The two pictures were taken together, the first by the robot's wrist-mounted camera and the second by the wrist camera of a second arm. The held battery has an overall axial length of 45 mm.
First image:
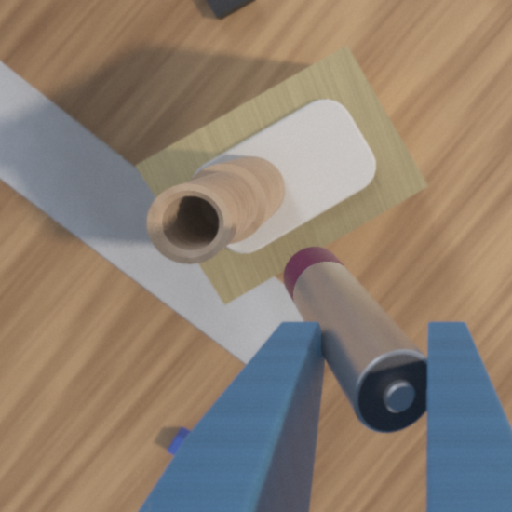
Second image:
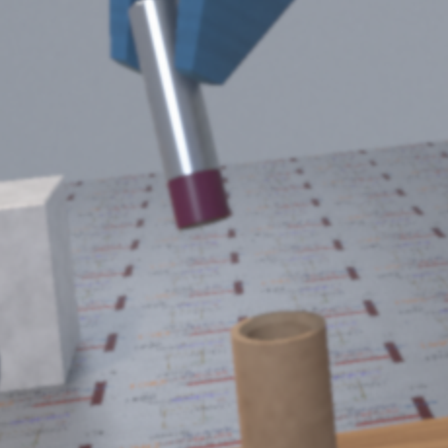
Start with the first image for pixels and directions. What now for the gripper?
Swing the held battery's back end 18° left and 5° toward the top of the picture, pivoting on its tip. Move the held battery 25.2 mm left and 7.3 mm toward the top of the picture. Then guide it straight in.

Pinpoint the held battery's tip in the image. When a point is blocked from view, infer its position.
(311, 273)

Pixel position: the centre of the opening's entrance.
(189, 224)

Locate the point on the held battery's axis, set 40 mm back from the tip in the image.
(385, 377)

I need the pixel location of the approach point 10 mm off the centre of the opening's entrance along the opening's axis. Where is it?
(172, 233)

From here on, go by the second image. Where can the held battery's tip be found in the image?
(204, 224)

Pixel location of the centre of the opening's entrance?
(278, 326)

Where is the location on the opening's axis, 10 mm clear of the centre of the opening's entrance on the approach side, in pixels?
(272, 267)

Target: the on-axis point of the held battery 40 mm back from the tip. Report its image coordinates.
(158, 23)

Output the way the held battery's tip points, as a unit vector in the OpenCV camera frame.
[0.25, 0.94, -0.21]

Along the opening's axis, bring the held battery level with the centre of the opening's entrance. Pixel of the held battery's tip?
(211, 293)

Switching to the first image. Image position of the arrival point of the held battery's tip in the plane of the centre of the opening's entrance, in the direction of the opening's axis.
(318, 257)
